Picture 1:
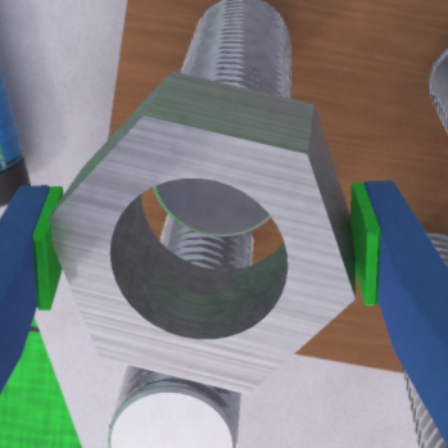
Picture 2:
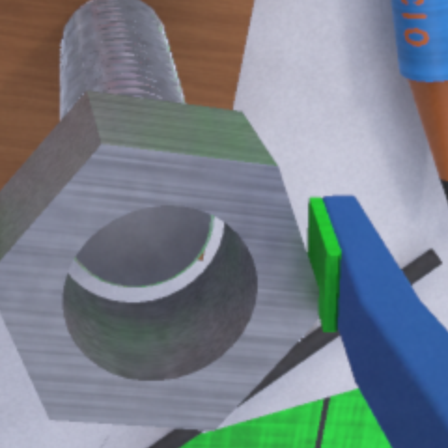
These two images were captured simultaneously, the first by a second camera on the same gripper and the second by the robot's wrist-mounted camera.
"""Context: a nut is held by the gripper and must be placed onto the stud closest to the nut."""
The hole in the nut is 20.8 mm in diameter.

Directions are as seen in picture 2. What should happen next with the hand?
Tilt the nut's tail end 4 deg left, pivoting on its leading end. Shift the nut 1.9 mm farther from the camera. Then guide it straight on.

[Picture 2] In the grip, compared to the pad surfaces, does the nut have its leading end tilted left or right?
left
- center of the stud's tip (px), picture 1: (220, 173)
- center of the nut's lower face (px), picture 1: (218, 199)
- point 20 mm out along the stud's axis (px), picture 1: (208, 238)
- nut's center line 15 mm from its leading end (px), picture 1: (200, 252)
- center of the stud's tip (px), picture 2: (138, 222)
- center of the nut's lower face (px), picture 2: (139, 225)
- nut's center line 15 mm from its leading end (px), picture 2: (158, 286)
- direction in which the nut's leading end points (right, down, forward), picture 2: [-0.17, -0.32, 0.93]
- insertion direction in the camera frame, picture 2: [-0.10, -0.34, 0.93]
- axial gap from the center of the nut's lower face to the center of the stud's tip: 4.4 mm
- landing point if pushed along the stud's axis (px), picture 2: (137, 208)
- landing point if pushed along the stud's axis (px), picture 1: (220, 186)

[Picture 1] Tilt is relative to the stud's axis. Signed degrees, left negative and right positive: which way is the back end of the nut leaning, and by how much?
-4°

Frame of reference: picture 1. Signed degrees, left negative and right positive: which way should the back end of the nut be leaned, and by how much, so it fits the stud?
+4°
